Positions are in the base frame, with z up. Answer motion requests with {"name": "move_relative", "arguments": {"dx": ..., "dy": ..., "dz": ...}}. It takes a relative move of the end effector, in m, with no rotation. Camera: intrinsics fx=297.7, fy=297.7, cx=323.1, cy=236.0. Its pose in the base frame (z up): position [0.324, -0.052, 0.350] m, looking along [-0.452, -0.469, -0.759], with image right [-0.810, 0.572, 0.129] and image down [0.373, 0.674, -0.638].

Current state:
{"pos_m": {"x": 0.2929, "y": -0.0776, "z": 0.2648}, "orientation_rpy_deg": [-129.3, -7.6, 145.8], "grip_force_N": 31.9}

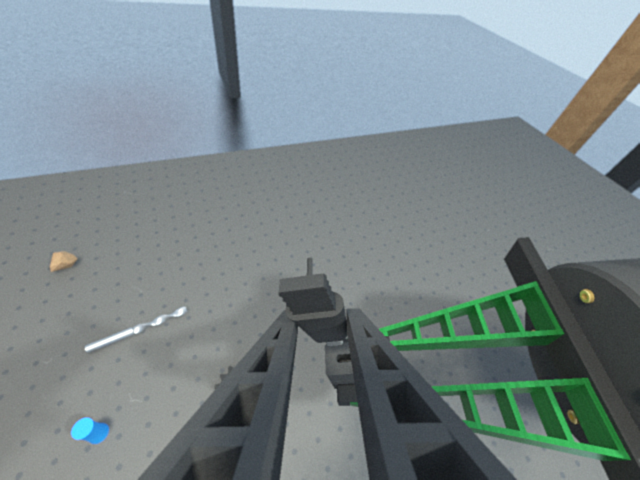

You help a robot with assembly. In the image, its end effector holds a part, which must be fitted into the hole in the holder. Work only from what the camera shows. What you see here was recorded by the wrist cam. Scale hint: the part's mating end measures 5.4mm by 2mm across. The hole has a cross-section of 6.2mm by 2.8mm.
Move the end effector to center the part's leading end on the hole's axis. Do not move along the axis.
{"name": "move_relative", "arguments": {"dx": -0.0007, "dy": 0.0025, "dz": 0.0005}}

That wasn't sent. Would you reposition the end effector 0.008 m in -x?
{"name": "move_relative", "arguments": {"dx": -0.0080, "dy": 0.0000, "dz": 0.0000}}
